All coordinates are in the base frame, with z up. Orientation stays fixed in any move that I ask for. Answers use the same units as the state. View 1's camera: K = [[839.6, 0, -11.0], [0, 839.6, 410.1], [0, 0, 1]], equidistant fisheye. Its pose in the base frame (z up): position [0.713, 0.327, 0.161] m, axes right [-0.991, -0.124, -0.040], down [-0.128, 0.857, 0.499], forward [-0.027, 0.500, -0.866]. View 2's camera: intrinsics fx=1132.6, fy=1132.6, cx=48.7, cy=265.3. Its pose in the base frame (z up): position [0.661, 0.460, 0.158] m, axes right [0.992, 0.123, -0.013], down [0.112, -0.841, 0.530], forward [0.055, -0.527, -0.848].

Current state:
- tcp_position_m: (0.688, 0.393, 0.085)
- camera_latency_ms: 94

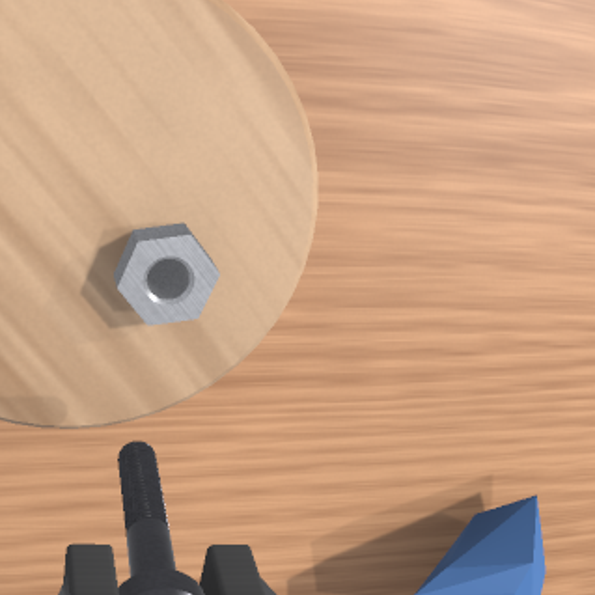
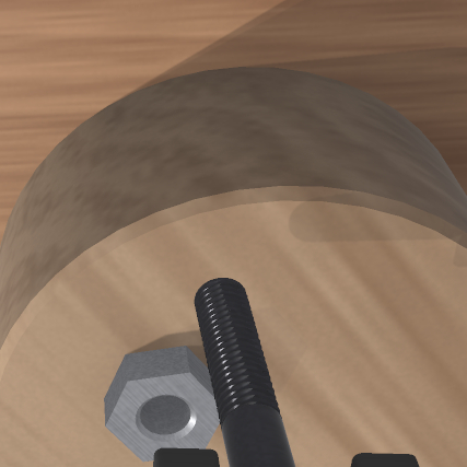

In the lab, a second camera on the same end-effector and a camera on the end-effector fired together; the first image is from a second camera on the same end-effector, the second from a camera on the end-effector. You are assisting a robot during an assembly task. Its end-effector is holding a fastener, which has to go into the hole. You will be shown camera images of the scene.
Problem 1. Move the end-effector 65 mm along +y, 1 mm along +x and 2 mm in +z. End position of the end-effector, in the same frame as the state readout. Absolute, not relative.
(0.689, 0.458, 0.087)
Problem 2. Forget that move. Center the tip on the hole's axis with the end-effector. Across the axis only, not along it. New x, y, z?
(0.687, 0.368, 0.085)
